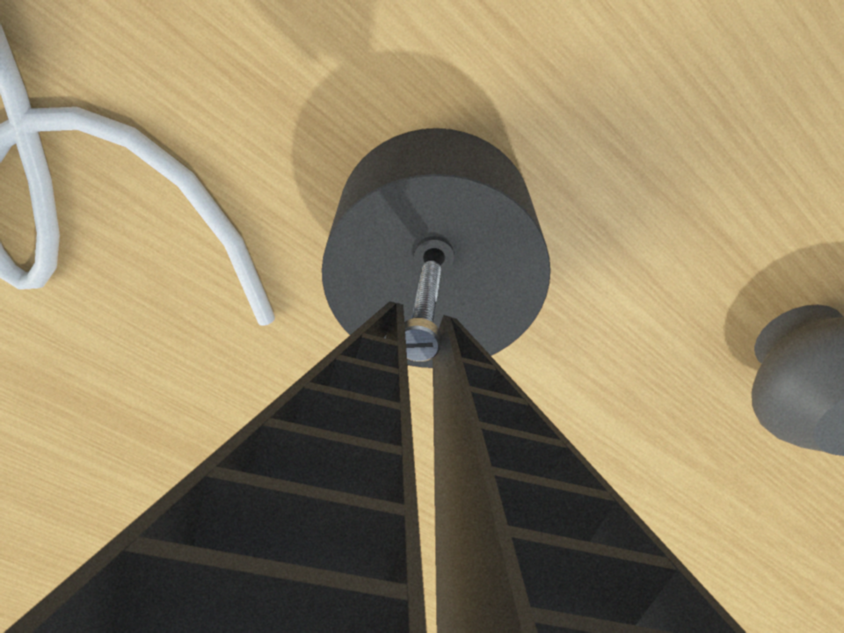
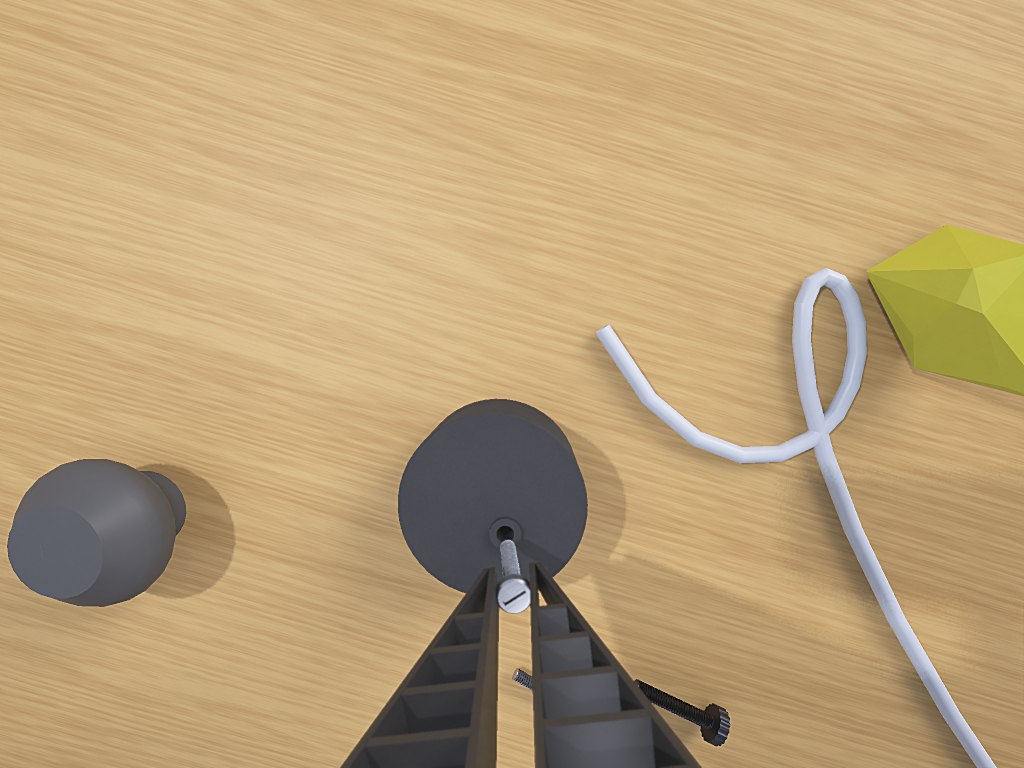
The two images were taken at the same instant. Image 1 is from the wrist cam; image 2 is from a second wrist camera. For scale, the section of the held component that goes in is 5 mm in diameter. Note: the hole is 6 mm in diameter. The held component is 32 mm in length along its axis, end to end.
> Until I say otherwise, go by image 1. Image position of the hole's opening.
[434, 257]
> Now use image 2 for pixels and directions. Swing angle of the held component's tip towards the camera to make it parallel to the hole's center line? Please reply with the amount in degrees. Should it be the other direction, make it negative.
1
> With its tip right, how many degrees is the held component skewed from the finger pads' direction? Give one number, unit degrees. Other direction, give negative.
-5
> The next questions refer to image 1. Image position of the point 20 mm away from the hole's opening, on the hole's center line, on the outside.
[434, 299]
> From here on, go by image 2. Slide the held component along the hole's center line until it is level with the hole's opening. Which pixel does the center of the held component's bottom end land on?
[508, 537]
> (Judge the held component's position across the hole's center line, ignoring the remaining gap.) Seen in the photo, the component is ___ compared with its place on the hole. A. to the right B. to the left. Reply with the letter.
A
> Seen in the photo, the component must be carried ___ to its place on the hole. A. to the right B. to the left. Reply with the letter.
B
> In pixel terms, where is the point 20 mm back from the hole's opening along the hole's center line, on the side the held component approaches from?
[502, 560]
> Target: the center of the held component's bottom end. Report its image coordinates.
[507, 546]
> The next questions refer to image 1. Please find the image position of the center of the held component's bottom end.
[431, 268]
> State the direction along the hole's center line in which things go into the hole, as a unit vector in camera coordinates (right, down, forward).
[0.01, -0.59, 0.81]
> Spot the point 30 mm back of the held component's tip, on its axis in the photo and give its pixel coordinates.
[418, 338]
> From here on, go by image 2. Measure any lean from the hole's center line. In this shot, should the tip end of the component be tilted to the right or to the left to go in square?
It should be tilted to the right.
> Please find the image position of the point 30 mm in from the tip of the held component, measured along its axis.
[513, 592]
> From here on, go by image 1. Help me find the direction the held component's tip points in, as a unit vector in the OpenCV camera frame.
[0.10, -0.57, 0.82]
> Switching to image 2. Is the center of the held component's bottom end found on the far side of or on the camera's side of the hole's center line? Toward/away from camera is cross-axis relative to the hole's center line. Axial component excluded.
far side
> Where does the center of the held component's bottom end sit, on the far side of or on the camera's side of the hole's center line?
far side
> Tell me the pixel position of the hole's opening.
[505, 534]
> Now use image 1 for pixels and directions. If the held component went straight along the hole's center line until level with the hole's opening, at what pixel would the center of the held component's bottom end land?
[431, 253]
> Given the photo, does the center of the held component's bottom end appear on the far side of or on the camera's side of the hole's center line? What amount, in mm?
camera's side, 1 mm
